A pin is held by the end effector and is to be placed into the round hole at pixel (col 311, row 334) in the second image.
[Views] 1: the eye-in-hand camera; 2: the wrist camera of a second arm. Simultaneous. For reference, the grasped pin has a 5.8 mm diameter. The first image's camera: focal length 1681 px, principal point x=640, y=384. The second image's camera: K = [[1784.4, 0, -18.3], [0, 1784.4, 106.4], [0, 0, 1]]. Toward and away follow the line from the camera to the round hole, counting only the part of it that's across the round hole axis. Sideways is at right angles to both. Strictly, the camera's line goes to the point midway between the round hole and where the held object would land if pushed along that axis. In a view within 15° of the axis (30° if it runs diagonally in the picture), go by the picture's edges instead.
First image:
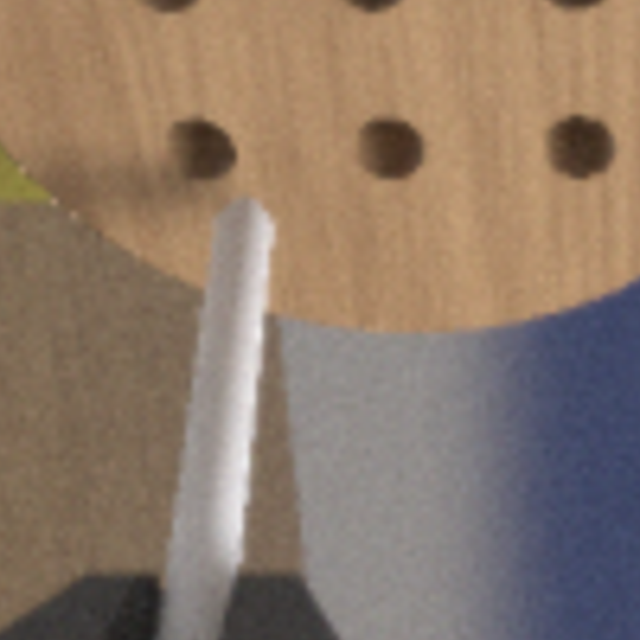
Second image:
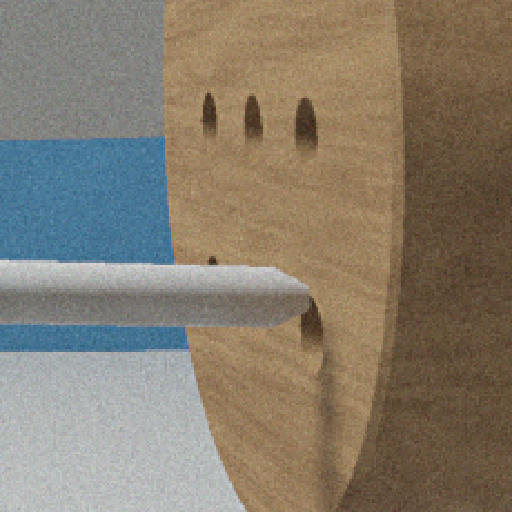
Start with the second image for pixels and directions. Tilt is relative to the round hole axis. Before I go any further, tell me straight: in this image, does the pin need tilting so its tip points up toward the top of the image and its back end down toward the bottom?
Yes
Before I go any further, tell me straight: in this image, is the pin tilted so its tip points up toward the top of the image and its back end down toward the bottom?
No
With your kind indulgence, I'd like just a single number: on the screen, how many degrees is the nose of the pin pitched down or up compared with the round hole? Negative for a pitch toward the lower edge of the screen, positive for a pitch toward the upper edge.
-3.5°
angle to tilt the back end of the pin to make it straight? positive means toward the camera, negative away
-5.1°
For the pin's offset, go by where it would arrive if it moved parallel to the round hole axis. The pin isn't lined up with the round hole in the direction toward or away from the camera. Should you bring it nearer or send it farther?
Farther
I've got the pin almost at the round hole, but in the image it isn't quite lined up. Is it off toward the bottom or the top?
top
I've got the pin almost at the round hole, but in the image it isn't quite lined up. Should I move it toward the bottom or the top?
bottom
